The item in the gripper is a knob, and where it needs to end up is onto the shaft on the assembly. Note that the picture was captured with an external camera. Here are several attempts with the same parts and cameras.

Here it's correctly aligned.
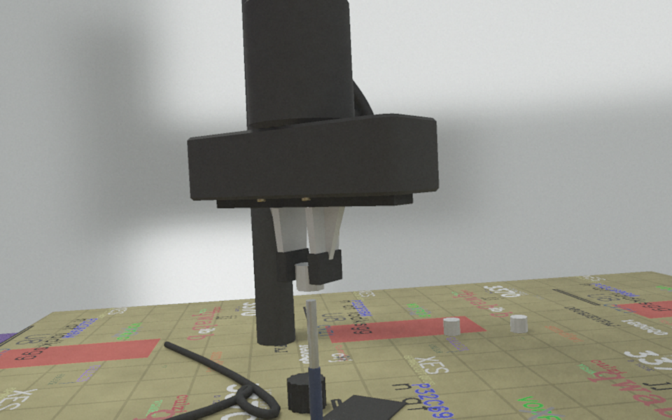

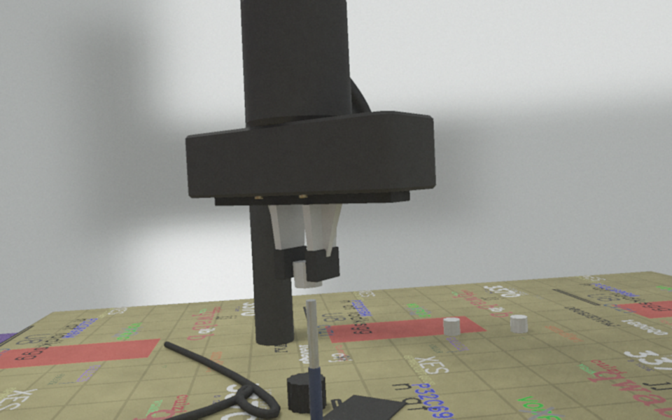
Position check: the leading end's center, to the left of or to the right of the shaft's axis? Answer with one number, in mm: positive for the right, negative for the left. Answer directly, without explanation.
-1.0
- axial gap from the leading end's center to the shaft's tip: 8.1 mm

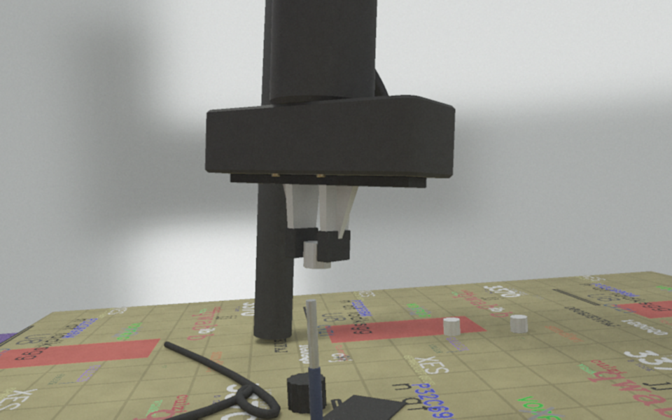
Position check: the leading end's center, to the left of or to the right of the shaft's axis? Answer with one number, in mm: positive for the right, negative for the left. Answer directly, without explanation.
4.6
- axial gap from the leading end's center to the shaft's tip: 19.0 mm

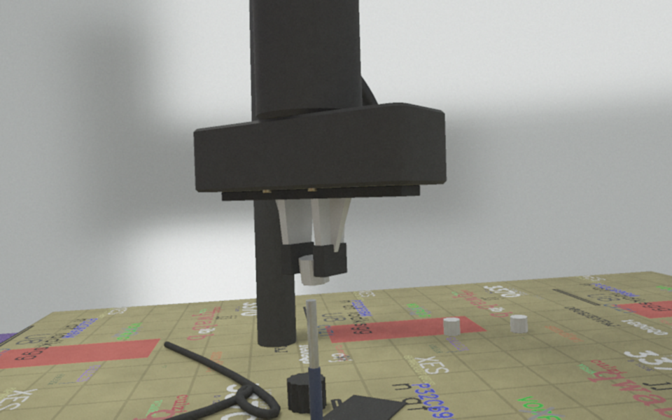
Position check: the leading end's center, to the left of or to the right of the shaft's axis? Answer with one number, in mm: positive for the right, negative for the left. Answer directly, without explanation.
3.3
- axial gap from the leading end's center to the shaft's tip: 11.1 mm

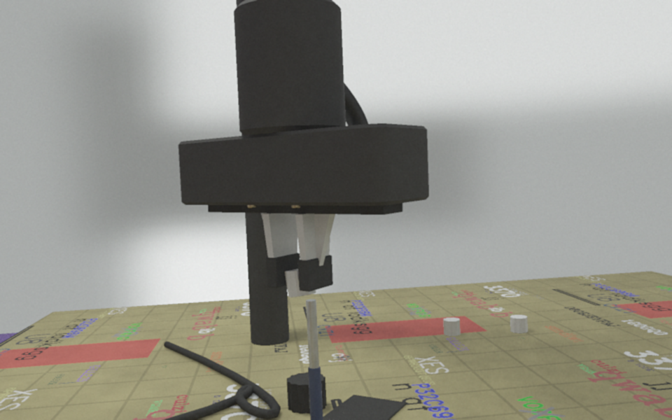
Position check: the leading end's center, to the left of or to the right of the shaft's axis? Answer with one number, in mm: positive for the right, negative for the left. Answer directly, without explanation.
-4.9
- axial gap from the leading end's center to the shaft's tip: 3.4 mm

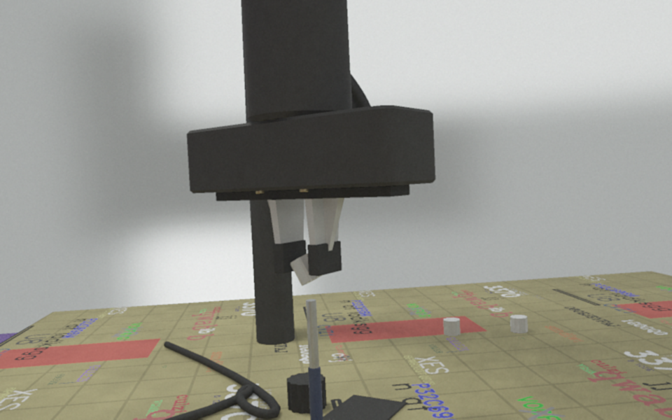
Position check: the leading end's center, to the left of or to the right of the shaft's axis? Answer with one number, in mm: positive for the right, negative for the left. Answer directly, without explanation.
2.5
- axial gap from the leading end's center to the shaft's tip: 11.9 mm
